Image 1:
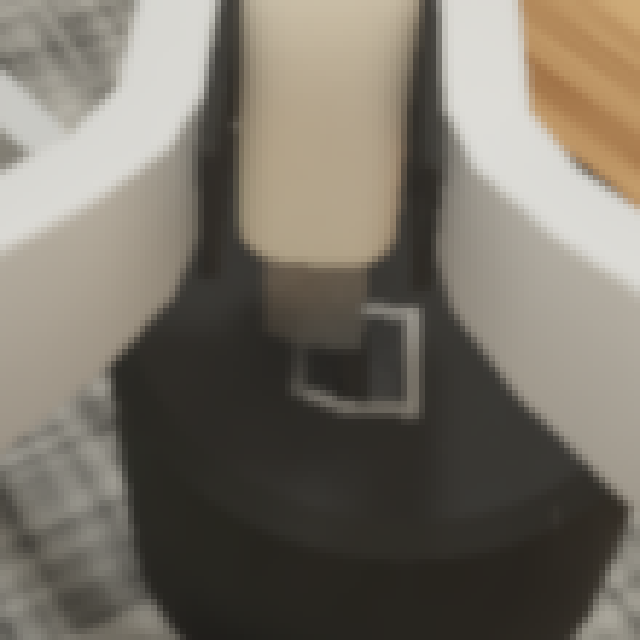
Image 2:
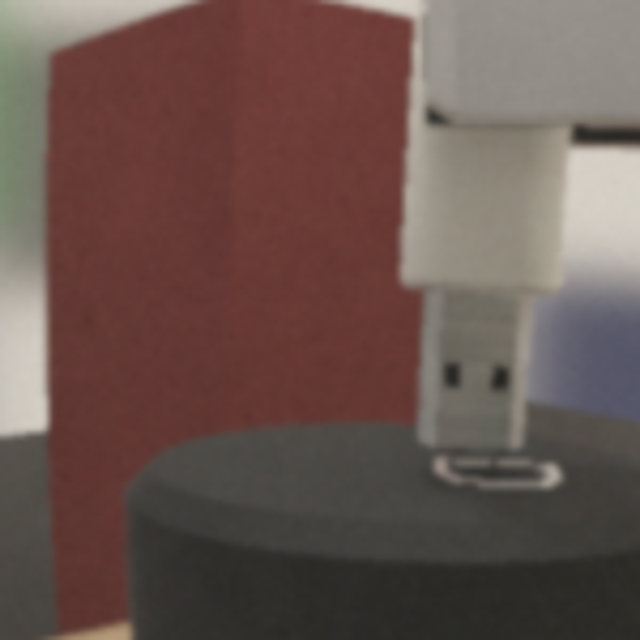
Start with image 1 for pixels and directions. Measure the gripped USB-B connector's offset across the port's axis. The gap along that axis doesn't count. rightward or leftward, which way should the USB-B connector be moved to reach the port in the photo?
rightward

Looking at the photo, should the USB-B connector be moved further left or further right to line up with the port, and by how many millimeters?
Further right, 3.5 mm

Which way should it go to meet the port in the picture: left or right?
Right

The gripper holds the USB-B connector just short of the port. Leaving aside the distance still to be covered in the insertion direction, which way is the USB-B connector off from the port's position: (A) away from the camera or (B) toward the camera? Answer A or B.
A

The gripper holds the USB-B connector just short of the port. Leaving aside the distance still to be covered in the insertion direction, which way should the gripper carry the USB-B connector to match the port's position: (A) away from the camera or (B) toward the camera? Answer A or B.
B

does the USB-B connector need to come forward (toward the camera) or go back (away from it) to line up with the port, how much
forward, 2.5 mm
